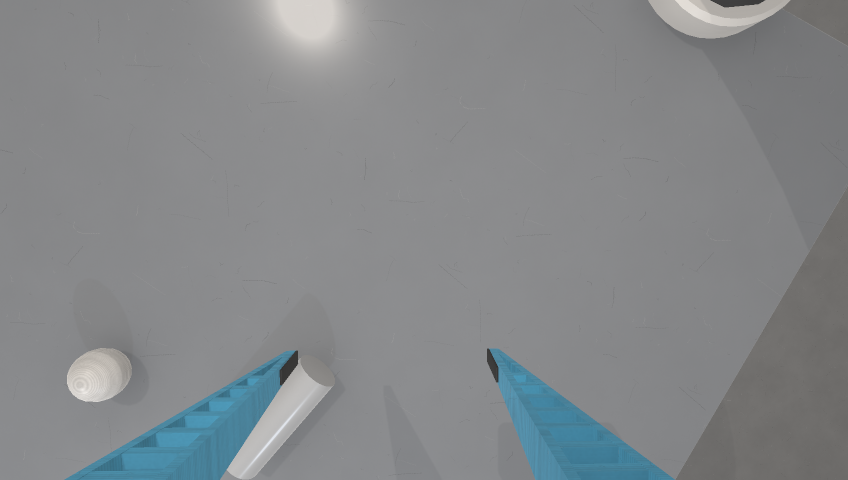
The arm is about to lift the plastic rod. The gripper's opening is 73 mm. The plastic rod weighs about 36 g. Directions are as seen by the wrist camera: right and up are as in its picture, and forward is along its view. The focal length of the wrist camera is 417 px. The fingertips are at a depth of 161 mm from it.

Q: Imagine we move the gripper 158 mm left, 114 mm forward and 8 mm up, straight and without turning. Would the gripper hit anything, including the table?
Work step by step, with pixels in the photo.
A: Path of the gripper's tip: [392, 356] to [167, 296]
Height above the table: 102 mm to -15 mm
After 169 mm, a finger hits the table at [244, 304].
Answer: Yes

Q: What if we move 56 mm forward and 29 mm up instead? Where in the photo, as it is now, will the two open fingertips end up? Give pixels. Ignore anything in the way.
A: [329, 270] and [470, 269]

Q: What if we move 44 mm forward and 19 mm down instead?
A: [324, 370] and [472, 368]

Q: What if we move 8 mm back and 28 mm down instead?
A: [291, 439] and [490, 436]

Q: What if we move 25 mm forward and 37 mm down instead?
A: [315, 424] and [478, 422]

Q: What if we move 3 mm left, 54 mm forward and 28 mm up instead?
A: [323, 273] and [465, 272]

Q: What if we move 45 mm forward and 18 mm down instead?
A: [325, 367] and [473, 365]

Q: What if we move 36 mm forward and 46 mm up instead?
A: [321, 238] and [475, 236]

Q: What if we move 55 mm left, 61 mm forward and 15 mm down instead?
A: [229, 353] and [367, 351]
